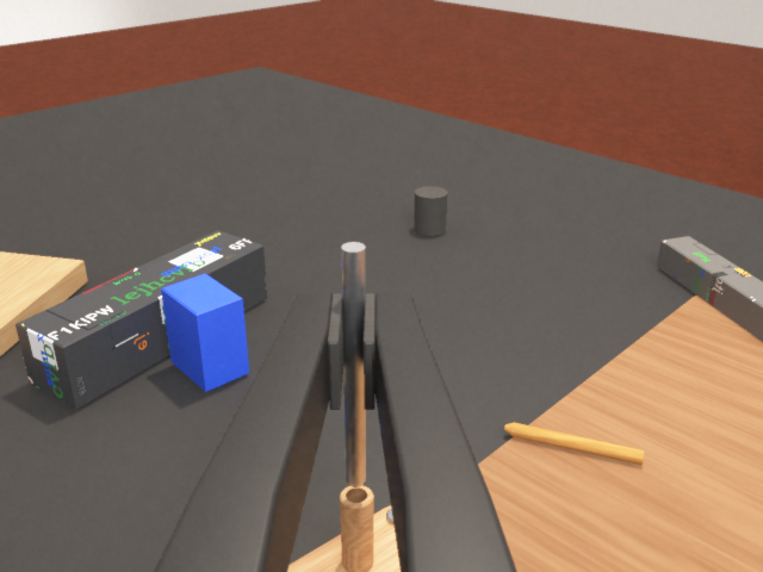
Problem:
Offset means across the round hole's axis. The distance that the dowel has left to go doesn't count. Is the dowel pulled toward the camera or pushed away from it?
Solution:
pulled
